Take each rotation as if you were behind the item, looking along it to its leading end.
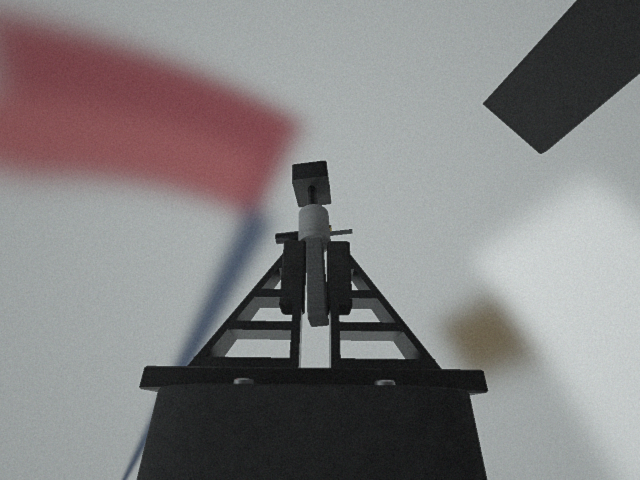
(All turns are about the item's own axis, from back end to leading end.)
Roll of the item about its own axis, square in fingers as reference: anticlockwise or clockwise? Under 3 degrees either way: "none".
anticlockwise
